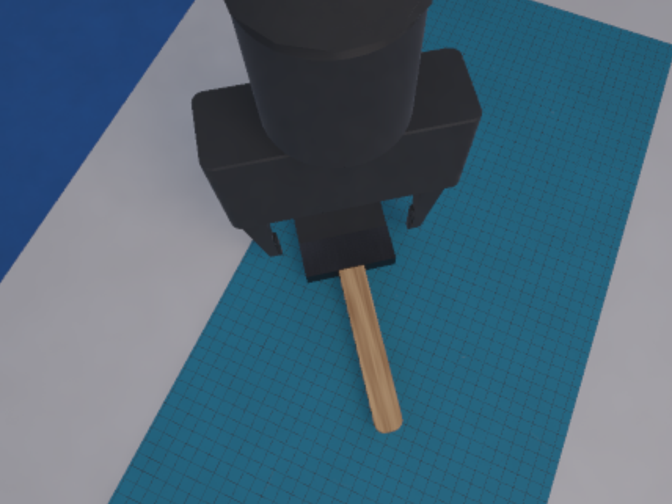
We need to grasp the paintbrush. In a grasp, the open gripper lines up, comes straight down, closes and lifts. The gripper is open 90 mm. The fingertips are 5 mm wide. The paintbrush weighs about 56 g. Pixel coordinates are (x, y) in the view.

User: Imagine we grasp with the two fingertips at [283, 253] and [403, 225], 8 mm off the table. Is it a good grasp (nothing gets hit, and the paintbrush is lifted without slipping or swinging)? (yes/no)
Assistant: yes
